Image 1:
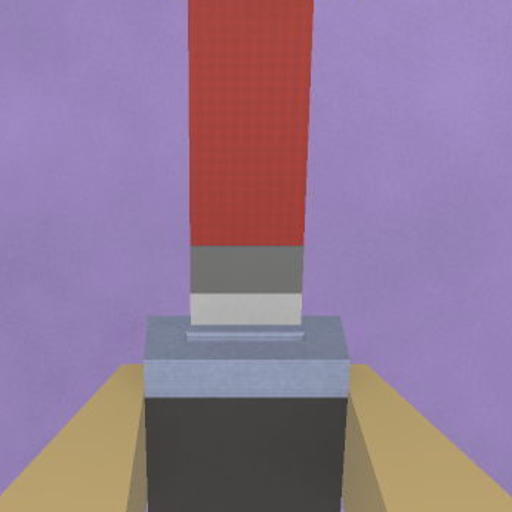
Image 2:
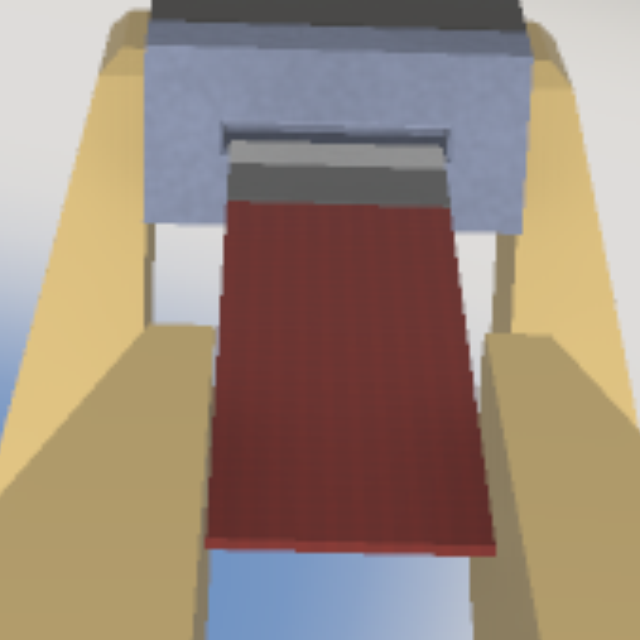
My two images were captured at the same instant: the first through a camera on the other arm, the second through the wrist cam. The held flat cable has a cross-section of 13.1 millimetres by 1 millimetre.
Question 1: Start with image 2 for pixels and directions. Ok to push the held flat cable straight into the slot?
Yes. It's lined up and straight, so slide it straight in.
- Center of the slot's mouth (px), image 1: (245, 336)
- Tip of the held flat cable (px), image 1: (245, 322)
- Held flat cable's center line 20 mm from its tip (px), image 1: (248, 160)
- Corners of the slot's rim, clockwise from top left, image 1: (187, 333), (302, 333), (303, 340), (187, 340)
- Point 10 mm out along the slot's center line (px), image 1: (246, 259)
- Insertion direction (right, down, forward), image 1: [0.00, 0.89, 0.46]
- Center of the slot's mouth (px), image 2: (335, 140)
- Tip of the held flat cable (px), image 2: (336, 151)
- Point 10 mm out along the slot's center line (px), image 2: (337, 197)
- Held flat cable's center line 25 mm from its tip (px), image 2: (341, 308)
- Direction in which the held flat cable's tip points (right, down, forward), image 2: [0.00, -0.39, 0.92]
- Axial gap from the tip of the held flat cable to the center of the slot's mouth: 1.9 mm
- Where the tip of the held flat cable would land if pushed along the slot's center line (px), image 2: (335, 140)
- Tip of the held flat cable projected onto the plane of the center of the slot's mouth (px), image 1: (245, 336)
